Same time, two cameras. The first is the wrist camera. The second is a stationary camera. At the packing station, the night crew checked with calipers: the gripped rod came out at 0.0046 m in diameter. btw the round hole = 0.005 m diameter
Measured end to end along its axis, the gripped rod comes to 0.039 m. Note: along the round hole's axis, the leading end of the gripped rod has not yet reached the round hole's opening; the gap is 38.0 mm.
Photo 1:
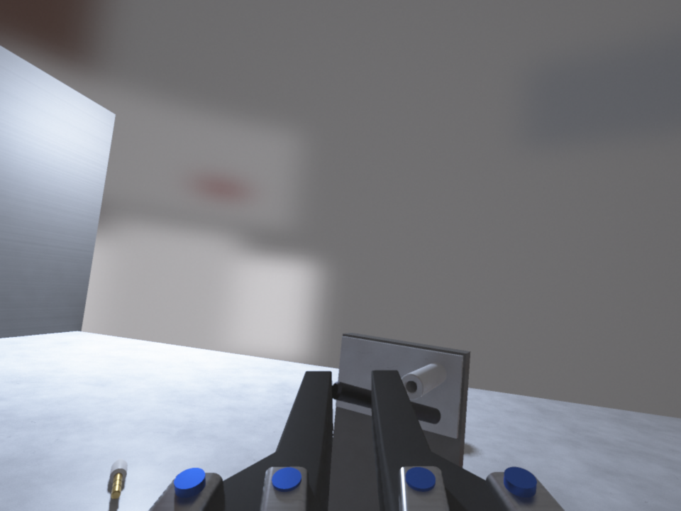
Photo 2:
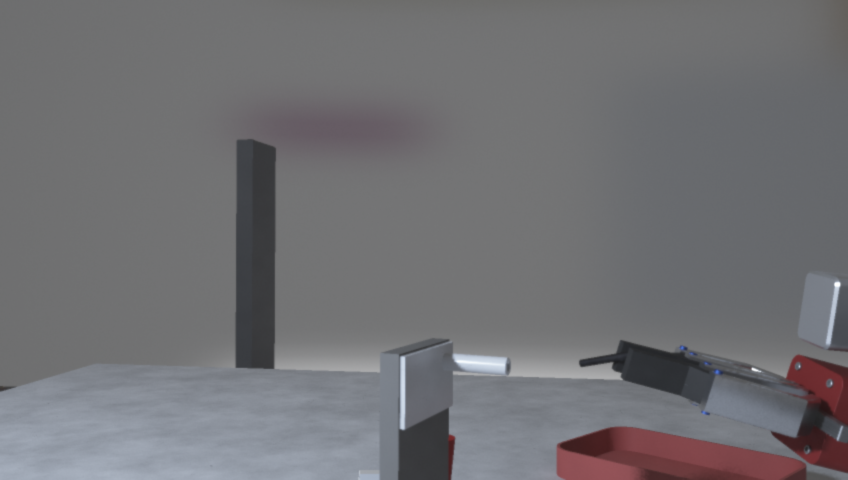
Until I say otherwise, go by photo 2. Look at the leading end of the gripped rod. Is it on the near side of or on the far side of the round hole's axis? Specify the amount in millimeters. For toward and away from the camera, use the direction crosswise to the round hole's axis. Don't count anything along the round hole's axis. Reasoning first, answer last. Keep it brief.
Photo 2: tip at (580, 363), round hole at (508, 366)
Photo 1: tip at (436, 416), round hole at (411, 386)
Let g be the gap along the axis, d the offset away from photo 2's camera, and s the offset downward in photo 2
s ≈ -5.1 mm
In photo 2 it looks 42.3 mm out along the axis: 0.95 g + 0.31 d = 42.3
In photo 1 it looks -2.6 mm out along the axis: 0.36 g - 0.65 d + 0.67 s = -2.6
Solving: g = 38.1 mm, d = 19.8 mm
Answer: far side, 19.8 mm

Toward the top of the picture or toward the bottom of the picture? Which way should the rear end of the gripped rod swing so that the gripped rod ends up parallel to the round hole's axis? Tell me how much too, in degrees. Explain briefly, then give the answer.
Tip at (580, 363)
30 mm back along its center line: (619, 356)
If it were straight, that would be at (632, 367)
The difference has a component of 9.1 px toward the top of the picture
At about 1.78 px/mm, that's 9.1 / 1.78 = 5.1 mm
Its rear end leans asin(5.1 / 30) = 10° that way, so its tip points toward the bottom of the picture
Answer: down, 10°

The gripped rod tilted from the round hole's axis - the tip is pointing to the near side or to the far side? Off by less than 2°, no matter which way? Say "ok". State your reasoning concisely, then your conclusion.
If it were straight, the gripped rod would be seen about 77° from end-on
It's seen about 47° from end-on
Its rear end leans 77 - 47 = 30° to the near side, so its tip points to the far side
Answer: far side

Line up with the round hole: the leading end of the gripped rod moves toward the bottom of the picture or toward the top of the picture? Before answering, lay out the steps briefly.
Tip at (580, 363), round hole at (508, 366)
Gap along the axis ≈ 38.0 mm
Pushed straight in, it lands at (519, 358)
Its miss has a component of 8.5 px toward the top of the picture
Scale that way ≈ 1.69 px/mm
Offset = 8.5 / 1.69 = 5.0 mm
Answer: down
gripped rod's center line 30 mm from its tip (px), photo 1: (361, 396)
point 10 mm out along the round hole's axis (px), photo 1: (403, 391)
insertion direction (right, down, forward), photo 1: [0.48, 0.13, 0.87]
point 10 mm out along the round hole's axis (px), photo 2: (524, 367)
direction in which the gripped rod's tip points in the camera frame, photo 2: [-0.57, 0.24, 0.78]
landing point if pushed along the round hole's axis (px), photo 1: (461, 393)
